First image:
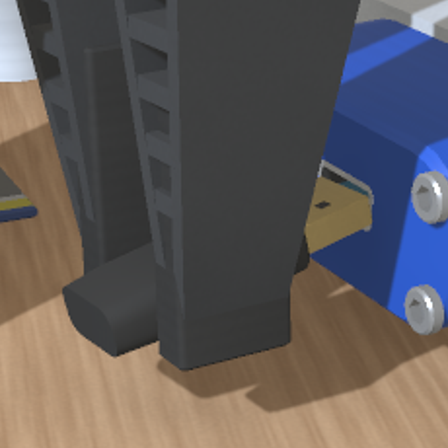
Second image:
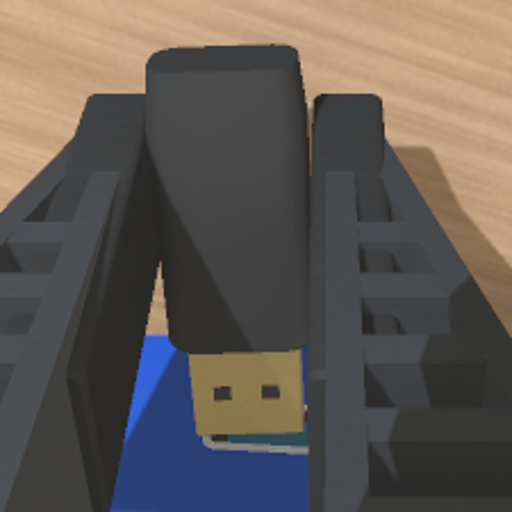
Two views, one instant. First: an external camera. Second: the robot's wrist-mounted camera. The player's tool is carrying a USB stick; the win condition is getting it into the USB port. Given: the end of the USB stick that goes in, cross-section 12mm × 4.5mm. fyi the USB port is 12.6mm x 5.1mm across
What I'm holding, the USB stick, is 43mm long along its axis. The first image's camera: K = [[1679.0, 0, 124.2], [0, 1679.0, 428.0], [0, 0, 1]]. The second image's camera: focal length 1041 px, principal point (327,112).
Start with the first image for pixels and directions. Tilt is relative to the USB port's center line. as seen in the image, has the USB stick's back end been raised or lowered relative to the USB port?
it's been lowered.

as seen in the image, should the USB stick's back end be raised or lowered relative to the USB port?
it should be raised.

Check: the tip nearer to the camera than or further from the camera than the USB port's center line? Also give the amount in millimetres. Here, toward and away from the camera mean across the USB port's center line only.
nearer, 1.7 mm

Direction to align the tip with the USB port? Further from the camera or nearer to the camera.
further

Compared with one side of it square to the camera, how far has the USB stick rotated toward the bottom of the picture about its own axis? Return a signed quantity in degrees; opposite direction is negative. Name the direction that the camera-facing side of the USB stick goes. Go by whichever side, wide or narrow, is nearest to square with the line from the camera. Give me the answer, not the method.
28

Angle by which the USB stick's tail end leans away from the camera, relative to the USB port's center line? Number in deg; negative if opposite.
2

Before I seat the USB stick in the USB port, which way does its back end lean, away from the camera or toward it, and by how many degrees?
Away from the camera, by 2 degrees.

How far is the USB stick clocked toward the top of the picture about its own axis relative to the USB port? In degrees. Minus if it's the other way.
4
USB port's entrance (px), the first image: (344,195)
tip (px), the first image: (347,199)
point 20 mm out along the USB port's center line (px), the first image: (224,221)
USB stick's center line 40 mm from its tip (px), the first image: (111,311)
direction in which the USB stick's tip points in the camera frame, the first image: [0.85, -0.43, 0.31]
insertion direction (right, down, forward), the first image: [0.90, -0.24, 0.37]
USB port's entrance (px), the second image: (268,426)
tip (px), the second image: (251,422)
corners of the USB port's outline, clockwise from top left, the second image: (216,405), (325,411), (321,448), (209,441)
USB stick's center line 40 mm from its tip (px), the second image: (225,91)
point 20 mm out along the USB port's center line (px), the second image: (261,296)
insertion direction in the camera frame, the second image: [0.00, 0.83, 0.55]
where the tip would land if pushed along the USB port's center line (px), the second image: (251,426)
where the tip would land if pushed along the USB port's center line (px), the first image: (351,198)

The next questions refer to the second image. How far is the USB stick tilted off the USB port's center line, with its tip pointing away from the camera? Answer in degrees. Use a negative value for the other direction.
-12

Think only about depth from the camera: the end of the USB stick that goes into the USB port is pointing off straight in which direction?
Toward the camera

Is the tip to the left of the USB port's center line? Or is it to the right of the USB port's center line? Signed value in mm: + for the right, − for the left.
-1.9

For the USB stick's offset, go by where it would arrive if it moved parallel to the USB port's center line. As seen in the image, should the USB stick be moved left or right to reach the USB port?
Right
